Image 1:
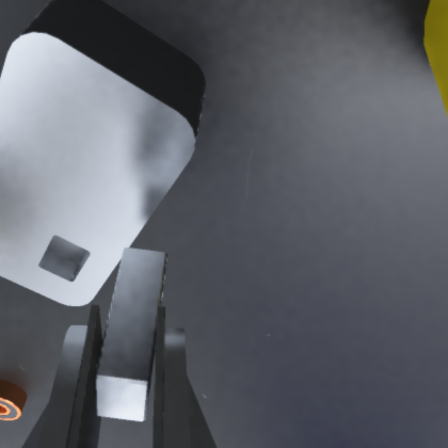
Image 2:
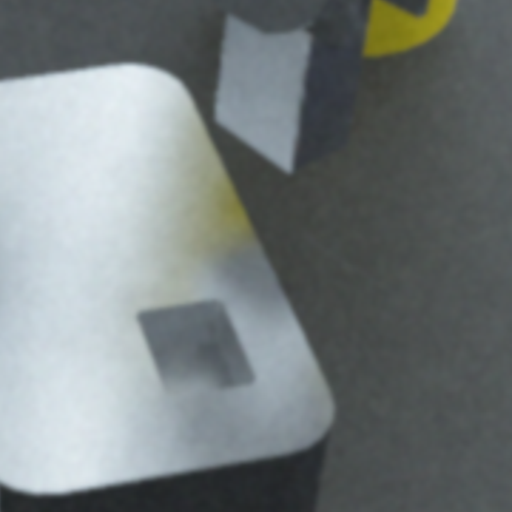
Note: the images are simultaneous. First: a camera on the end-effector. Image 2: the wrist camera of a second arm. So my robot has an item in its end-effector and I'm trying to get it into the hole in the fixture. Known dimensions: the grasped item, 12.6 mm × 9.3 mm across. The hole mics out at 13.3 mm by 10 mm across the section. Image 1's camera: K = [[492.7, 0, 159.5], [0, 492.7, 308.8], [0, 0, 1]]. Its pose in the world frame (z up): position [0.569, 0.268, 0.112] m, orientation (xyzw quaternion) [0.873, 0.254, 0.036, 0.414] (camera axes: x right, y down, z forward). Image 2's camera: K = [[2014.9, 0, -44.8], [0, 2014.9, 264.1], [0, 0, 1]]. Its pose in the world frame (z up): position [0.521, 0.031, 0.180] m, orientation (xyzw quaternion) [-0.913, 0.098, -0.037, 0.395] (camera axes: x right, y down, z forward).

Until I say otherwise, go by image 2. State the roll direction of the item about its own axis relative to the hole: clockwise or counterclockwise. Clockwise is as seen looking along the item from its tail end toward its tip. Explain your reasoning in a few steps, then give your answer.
Across its tip, its midline runs from (245, 109) to (317, 159)
Matched to the hole, that would run from (264, 104) to (298, 165)
So it's rolled about 24° counterclockwise
Final answer: Counterclockwise
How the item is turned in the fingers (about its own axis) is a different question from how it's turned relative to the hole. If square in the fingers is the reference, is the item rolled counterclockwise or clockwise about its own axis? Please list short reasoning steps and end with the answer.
Across its tip, its midline runs from (245, 109) to (317, 159)
Square in the fingers, that would run from (243, 110) to (319, 158)
So it's rolled about 4° clockwise
Final answer: Clockwise
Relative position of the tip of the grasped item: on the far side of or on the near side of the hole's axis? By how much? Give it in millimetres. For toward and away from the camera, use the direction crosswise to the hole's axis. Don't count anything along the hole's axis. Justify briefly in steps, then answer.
Image 2: tip at (280, 134), hole at (195, 346)
Image 1: tip at (144, 270), hole at (63, 259)
Let g be the gap along the axis, d the offset away from image 2's camera, and s the offset to the right in image 2
s ≈ 6.6 mm
In image 2 it looks 24.7 mm out along the axis: 0.7 g + 0.71 d - 0.02 s = 24.7
In image 1 it looks -4.5 mm out along the axis: 0.73 g - 0.61 d + 0.31 s = -4.5
Solving: g = 11.1 mm, d = 24.0 mm
Final answer: 24.0 mm to the far side
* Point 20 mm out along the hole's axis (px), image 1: (39, 319)
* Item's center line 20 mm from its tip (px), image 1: (131, 340)
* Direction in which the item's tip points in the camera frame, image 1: [0.10, -0.73, 0.68]
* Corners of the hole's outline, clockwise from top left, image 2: (133, 311), (221, 297), (258, 383), (167, 398)
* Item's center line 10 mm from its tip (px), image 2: (291, 60)
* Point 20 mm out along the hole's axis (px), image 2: (209, 208)
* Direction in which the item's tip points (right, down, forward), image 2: [-0.01, 0.76, 0.64]
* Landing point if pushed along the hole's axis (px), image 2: (271, 207)
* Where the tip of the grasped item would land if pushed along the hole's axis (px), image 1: (152, 237)
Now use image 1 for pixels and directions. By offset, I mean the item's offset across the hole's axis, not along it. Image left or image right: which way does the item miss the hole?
Image right
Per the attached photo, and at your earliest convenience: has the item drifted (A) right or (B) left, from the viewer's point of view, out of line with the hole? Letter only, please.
A
